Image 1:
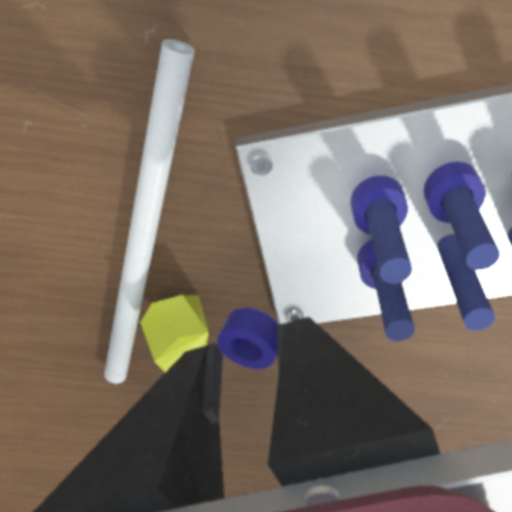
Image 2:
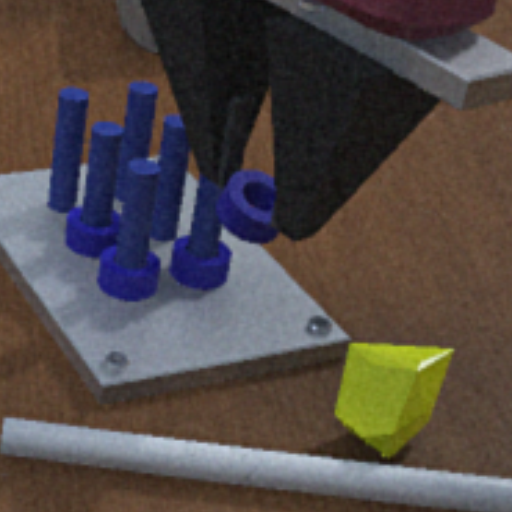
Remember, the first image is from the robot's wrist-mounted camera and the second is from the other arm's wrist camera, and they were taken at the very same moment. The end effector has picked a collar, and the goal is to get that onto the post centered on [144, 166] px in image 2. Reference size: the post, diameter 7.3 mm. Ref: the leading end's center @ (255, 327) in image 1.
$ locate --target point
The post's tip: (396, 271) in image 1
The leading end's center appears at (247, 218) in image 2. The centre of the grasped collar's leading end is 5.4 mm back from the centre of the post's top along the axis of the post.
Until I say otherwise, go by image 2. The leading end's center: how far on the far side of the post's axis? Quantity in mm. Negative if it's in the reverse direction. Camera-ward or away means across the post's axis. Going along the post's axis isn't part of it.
-25.2
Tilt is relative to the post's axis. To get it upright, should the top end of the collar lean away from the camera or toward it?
away
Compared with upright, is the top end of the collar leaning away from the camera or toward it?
toward
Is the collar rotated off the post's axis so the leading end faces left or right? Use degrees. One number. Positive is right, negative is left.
-14.3
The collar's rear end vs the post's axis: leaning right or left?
Right
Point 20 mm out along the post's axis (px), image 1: (412, 331)
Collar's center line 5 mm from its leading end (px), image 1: (248, 343)
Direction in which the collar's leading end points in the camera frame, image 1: [0.34, -0.74, 0.58]
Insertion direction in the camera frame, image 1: [0.01, -0.68, 0.73]
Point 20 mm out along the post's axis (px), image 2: (155, 84)
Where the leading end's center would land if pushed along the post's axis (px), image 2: (243, 240)
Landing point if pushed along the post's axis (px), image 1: (255, 312)
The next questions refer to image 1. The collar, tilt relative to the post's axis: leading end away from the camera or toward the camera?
Toward
